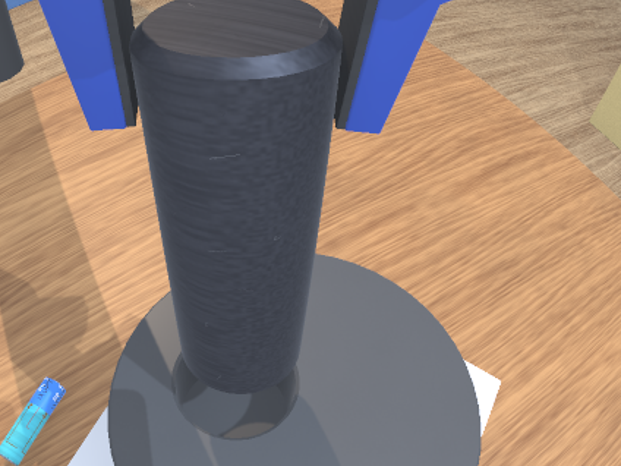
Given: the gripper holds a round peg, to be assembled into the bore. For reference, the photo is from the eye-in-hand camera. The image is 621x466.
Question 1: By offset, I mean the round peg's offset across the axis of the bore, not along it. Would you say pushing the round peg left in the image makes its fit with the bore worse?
No
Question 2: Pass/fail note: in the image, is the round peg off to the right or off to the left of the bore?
Off to the right
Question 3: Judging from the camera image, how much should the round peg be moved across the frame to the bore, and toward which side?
1 mm toward the left
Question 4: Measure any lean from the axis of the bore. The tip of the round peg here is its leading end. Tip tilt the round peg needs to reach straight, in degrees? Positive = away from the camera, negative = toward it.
+4°
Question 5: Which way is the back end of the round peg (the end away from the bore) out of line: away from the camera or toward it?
Away from the camera
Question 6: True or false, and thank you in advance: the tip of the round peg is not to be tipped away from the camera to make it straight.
False
